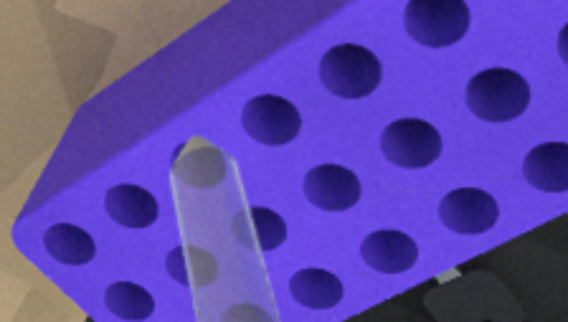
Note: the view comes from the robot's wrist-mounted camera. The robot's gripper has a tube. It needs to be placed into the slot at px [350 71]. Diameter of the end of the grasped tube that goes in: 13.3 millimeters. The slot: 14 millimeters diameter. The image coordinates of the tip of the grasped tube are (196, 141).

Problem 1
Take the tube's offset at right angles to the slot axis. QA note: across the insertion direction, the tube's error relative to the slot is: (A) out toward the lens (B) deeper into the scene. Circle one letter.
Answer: B
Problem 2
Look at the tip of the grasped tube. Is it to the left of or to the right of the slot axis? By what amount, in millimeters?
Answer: 26.8 mm left
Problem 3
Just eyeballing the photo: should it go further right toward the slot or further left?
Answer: It should go further right.
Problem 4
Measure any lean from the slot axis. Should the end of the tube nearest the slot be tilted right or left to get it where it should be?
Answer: right
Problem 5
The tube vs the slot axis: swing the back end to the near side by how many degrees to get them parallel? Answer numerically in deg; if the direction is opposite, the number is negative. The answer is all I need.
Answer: -5
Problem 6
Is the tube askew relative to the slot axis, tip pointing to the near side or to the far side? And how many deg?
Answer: 5° to the far side
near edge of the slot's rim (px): (358, 45)
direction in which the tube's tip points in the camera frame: [-0.17, -0.56, 0.81]
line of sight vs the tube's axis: 34°
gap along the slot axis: 29.6 mm
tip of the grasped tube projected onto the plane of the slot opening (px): (224, 68)
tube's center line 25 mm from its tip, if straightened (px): (167, 217)
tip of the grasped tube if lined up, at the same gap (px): (334, 147)
